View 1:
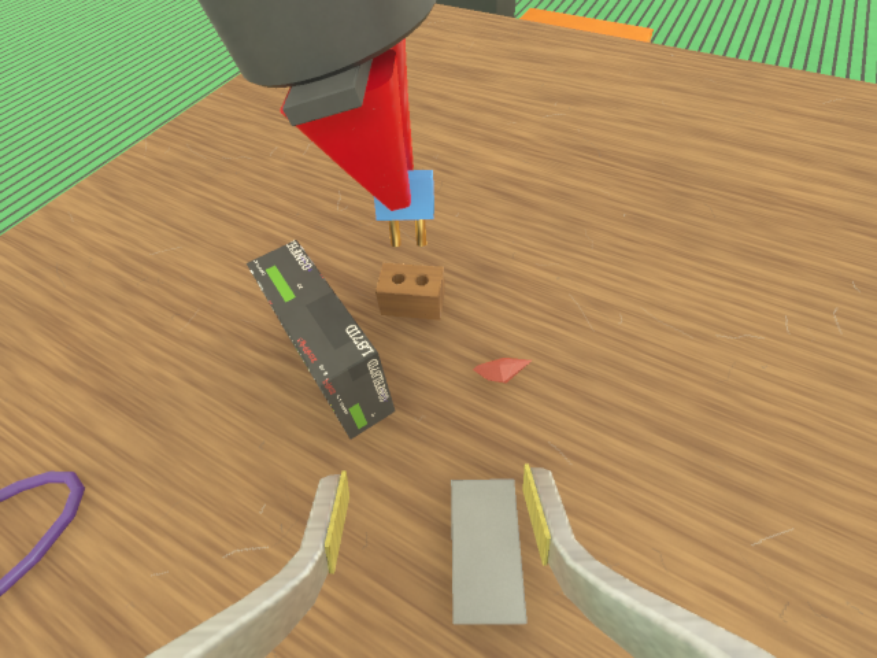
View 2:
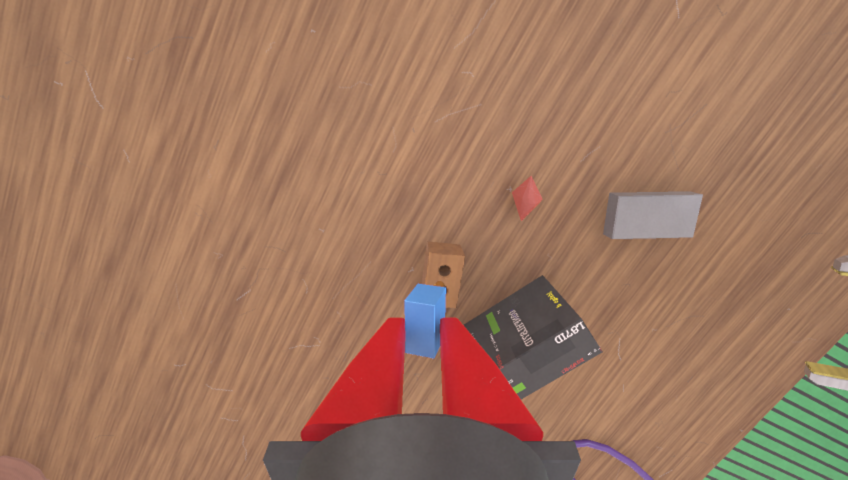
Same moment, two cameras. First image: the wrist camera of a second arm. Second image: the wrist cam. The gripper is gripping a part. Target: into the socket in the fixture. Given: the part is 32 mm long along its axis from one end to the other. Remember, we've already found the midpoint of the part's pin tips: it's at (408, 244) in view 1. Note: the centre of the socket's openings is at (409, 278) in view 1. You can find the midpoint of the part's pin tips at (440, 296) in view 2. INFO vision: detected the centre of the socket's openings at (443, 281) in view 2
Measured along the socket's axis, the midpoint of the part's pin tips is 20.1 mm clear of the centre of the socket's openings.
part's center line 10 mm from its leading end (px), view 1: (407, 224)
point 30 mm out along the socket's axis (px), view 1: (403, 234)
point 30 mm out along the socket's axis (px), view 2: (449, 308)
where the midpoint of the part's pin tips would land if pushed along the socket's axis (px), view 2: (436, 279)
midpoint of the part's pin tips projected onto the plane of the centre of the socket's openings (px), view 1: (412, 273)

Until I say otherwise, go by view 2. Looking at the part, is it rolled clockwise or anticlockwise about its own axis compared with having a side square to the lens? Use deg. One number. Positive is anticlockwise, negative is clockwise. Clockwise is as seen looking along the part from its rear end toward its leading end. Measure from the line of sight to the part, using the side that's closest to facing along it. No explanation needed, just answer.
+26.7

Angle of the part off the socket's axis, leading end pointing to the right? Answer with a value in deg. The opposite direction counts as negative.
+20.0

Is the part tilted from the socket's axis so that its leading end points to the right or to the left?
right

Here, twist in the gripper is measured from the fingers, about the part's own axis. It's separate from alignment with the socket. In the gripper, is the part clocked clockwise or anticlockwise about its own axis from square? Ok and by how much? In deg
0.3° clockwise

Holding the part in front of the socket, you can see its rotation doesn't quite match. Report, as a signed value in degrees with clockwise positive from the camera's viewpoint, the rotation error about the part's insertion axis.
-6.7 degrees

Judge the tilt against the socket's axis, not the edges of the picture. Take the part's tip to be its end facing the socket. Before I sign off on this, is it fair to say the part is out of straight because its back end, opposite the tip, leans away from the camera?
No

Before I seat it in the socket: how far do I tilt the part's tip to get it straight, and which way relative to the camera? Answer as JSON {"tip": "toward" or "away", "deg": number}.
{"tip": "toward", "deg": 4.5}

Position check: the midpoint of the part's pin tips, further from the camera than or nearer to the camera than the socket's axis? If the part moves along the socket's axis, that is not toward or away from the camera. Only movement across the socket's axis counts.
nearer
